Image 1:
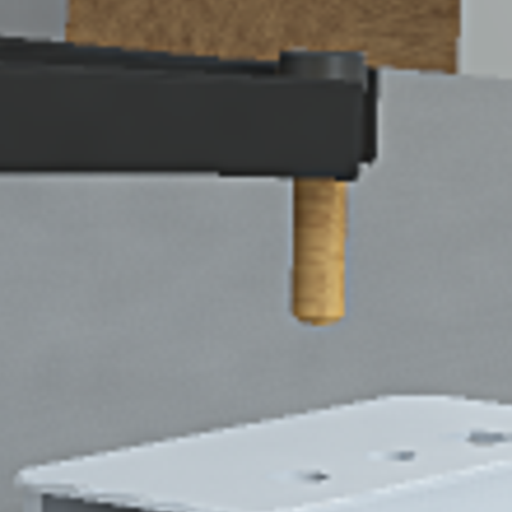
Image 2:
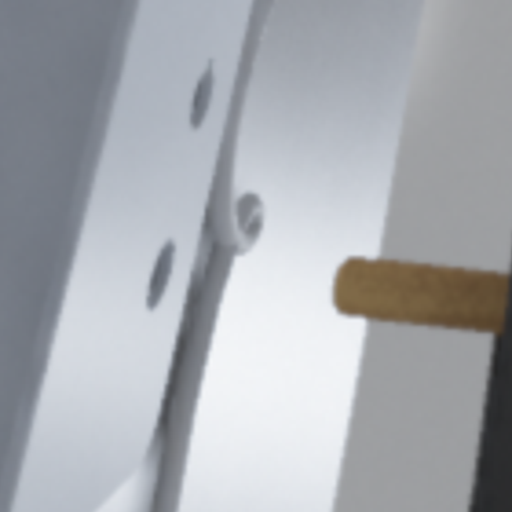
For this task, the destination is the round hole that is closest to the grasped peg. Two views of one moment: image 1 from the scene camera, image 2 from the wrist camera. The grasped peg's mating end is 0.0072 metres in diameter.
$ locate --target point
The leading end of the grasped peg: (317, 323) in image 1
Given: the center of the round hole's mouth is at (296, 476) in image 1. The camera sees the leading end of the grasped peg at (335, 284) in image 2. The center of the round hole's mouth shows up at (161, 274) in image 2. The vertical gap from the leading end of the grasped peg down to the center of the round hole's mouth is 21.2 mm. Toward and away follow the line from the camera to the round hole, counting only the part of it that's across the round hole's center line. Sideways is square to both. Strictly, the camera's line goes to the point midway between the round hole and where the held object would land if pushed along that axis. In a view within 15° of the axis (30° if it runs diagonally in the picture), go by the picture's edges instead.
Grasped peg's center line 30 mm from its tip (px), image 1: (321, 105)
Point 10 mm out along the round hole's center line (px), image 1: (298, 404)
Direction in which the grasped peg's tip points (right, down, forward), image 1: [-0.02, 1.00, 0.01]
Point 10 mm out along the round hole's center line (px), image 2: (241, 287)
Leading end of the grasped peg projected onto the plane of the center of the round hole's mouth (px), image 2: (168, 258)
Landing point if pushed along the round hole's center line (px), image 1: (313, 476)
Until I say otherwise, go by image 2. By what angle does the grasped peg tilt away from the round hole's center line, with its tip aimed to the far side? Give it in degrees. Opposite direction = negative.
3.8
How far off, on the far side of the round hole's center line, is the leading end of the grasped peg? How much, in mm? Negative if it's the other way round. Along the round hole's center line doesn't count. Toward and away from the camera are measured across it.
1.2
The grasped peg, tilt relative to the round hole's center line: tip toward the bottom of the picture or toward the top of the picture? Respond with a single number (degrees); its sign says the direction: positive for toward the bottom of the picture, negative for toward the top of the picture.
2.2
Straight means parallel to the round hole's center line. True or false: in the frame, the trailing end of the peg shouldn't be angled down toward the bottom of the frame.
False
